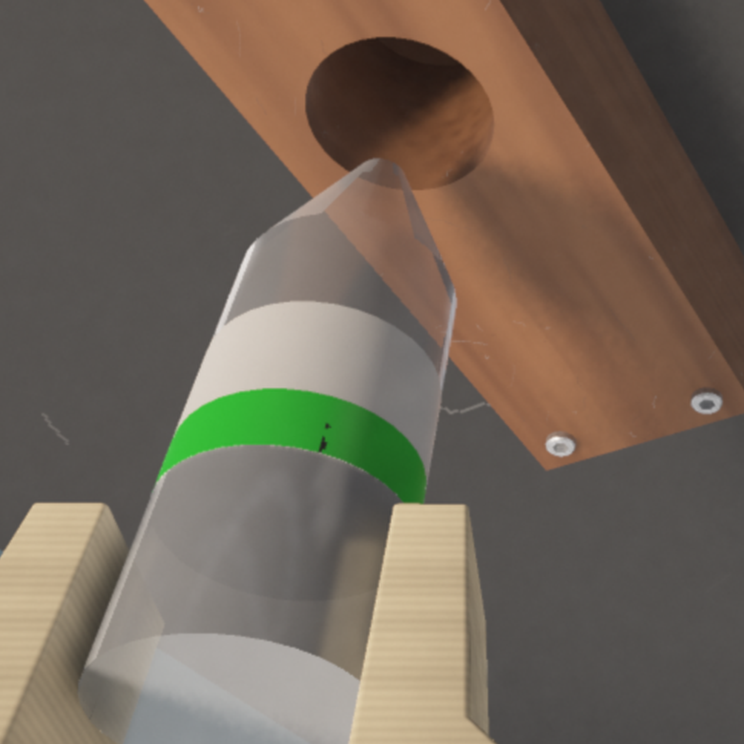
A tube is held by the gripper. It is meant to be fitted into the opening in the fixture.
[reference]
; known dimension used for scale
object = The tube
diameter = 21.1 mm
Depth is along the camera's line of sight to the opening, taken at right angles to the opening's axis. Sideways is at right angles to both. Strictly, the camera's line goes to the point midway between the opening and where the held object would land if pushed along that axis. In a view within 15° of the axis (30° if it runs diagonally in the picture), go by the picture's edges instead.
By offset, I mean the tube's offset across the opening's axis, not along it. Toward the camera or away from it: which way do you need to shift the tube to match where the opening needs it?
Toward
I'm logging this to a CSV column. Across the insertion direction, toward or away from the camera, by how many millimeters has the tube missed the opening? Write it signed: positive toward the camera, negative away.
-1.8
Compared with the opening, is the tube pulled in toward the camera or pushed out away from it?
Pushed out
